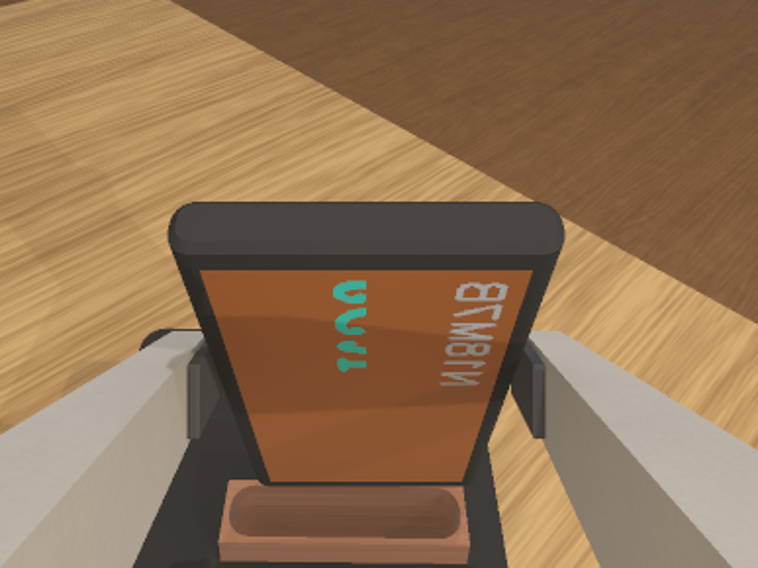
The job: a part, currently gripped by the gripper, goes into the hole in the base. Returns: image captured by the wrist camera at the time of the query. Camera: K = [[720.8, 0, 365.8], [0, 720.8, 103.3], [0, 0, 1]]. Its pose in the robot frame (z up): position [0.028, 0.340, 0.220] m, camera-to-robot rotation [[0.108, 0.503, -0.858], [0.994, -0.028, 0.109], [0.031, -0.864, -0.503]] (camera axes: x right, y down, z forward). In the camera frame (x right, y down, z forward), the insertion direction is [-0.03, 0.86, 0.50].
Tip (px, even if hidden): (366, 469)
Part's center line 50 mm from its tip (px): (366, 384)
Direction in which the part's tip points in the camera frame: [0.00, 0.68, 0.74]
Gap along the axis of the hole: 13.1 mm
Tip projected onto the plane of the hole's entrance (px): (364, 502)
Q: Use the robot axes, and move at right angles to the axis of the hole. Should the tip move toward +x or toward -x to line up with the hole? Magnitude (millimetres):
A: +x, 1.7 mm
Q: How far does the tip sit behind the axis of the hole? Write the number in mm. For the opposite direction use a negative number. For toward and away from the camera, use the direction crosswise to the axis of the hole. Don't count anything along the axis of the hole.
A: +2.3
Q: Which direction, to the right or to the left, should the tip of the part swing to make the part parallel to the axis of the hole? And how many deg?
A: Left, 1 degree
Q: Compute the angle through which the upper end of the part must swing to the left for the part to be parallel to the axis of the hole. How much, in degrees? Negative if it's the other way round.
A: -1
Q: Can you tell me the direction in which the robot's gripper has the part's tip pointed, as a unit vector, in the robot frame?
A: [-0.29, 0.06, -0.95]
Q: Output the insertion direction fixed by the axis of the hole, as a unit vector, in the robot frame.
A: [0.00, 0.00, -1.00]
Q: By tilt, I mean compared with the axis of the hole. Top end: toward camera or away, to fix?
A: away
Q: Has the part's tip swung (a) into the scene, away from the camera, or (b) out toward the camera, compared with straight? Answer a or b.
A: a
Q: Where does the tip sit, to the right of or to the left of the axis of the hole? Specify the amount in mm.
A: Right, 4.5 mm
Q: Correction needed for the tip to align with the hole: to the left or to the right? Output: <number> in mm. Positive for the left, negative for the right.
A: +4.5
